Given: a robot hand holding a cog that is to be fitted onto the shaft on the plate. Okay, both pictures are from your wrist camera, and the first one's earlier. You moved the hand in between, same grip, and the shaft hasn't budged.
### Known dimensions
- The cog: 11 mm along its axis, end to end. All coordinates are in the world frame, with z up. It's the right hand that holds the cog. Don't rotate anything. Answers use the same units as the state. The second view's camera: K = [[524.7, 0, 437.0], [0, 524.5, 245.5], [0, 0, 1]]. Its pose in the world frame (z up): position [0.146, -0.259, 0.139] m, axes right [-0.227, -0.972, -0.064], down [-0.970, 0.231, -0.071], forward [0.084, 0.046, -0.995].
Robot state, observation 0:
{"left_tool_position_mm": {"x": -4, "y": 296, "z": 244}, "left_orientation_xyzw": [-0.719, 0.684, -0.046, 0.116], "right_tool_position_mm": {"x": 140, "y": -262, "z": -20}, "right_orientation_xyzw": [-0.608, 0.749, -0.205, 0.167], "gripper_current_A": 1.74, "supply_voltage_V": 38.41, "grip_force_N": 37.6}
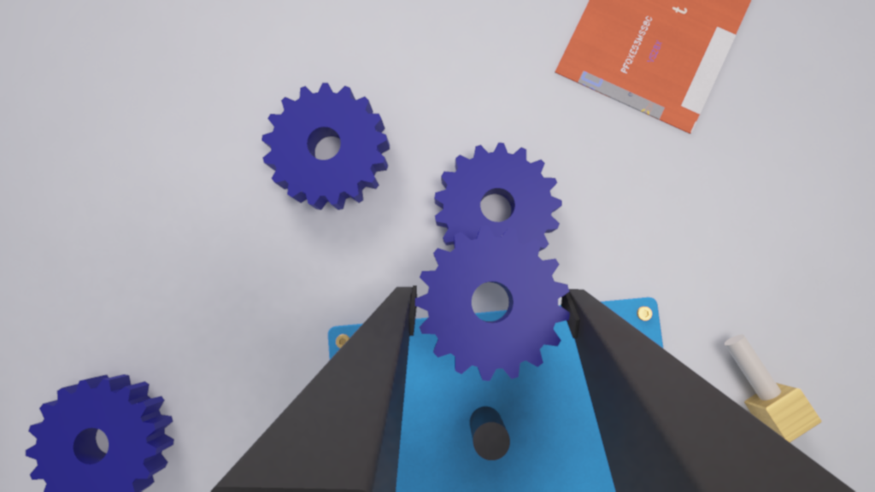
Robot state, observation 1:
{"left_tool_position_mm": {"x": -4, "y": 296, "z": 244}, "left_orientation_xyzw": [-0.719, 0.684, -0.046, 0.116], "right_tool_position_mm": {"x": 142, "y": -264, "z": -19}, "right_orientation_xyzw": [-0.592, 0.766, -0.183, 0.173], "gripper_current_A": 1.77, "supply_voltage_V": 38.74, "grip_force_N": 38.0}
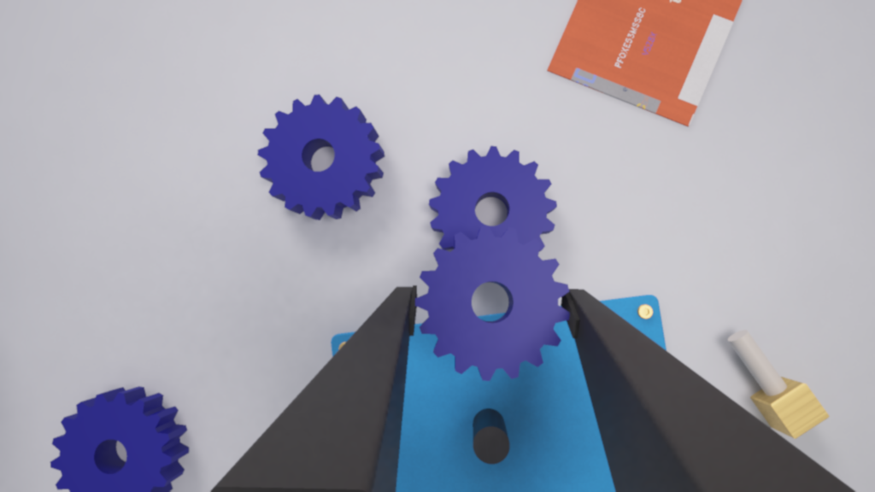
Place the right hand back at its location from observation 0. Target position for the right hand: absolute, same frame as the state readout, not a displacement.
{"x": 140, "y": -262, "z": -20}
